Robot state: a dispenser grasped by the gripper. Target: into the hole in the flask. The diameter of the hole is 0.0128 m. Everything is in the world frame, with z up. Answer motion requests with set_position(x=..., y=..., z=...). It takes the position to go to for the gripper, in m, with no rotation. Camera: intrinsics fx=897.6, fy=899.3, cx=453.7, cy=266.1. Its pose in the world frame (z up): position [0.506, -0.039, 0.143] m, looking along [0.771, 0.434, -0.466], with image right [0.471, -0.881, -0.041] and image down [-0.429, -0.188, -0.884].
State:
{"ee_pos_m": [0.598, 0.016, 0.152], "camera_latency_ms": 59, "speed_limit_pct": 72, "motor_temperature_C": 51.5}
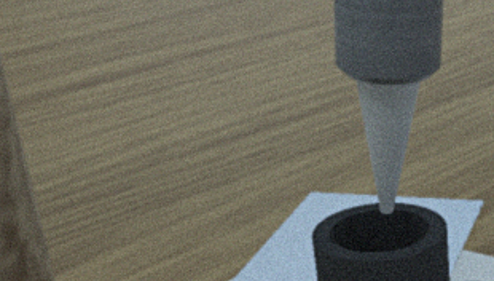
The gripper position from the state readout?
[0.598, 0.016, 0.152]

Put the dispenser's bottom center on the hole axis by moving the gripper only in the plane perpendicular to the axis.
set_position(x=0.595, y=0.015, z=0.152)

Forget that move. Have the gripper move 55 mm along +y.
set_position(x=0.598, y=0.071, z=0.152)
